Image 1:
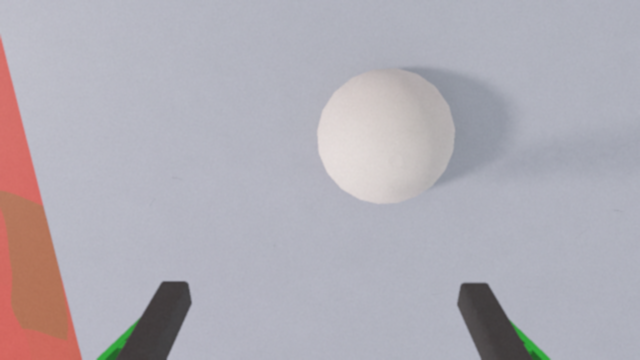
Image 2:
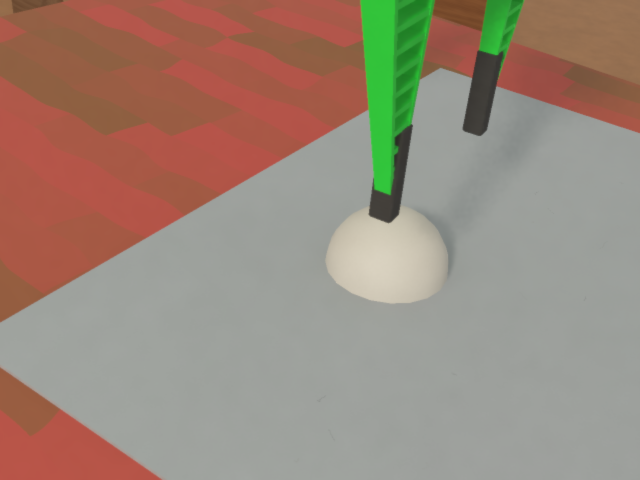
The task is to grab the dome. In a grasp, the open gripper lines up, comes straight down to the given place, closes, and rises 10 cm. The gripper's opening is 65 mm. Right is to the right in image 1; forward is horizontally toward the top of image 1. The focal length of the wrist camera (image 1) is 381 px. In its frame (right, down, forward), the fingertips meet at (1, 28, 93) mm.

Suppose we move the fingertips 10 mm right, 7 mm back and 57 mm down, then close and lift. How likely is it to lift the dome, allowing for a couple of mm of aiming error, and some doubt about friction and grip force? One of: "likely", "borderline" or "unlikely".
unlikely

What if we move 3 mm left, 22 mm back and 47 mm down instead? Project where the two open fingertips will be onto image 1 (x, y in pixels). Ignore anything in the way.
(230, 254) and (401, 255)

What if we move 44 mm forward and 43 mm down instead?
(216, 77) and (434, 77)
